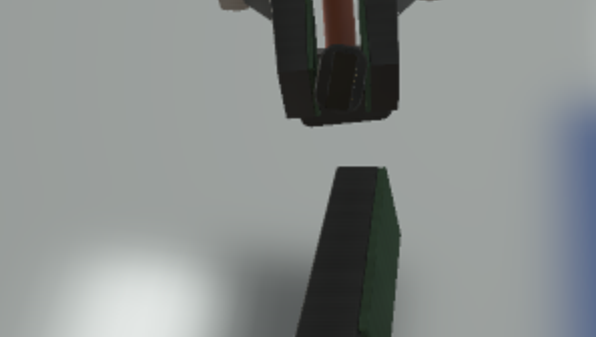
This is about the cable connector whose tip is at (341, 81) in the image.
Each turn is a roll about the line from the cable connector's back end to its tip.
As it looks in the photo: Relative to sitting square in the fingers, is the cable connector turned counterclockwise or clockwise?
Clockwise
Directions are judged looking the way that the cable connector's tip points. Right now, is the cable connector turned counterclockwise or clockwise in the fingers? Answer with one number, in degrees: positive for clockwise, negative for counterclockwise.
-13
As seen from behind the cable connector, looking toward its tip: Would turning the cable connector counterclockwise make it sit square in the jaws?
No
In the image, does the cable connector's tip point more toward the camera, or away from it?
Toward
